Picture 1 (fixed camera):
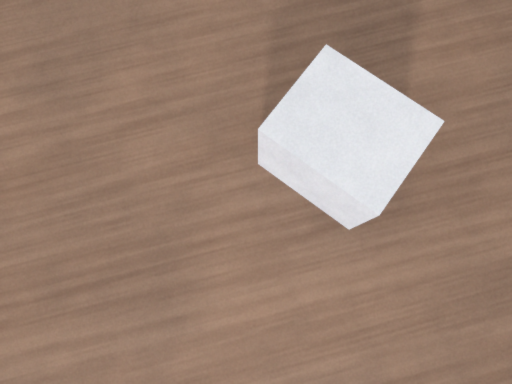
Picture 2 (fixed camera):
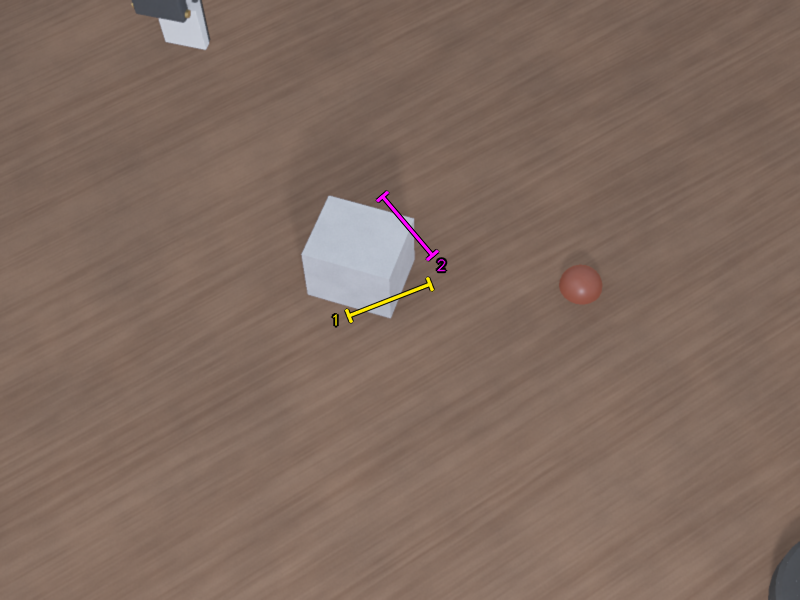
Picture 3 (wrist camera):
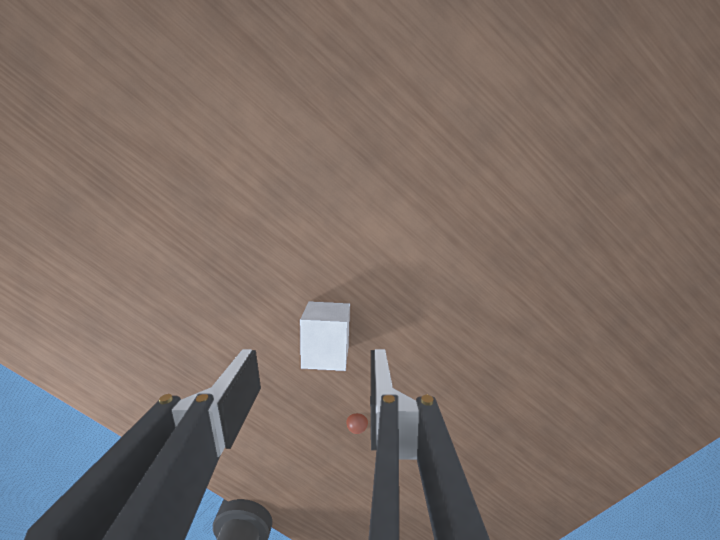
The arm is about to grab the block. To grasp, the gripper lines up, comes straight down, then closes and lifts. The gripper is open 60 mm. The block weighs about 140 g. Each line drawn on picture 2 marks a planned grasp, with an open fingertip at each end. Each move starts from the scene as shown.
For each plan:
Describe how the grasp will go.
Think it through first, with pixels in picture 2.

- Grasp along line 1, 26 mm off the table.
Open fingertips: (348, 315) and (429, 284)
Way in: clear.
The fingers overlap it by 25 mm from their tips.
They meet a corner or a slope.
That's too steep for friction to hold.
Answer: It slips out as the fingers close.

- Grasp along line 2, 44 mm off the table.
Open fingertips: (382, 196) and (432, 255)
Way in: clear.
The fingers overlap it by 7 mm from their tips.
They meet a corner or a slope.
That's too steep for friction to hold.
Answer: It slips out as the fingers close.
